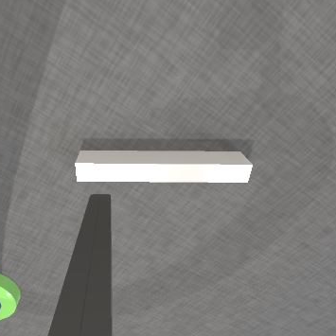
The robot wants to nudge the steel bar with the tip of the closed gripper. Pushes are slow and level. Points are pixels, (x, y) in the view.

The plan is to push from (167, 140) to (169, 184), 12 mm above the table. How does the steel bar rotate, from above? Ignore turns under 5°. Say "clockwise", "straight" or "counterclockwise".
clockwise
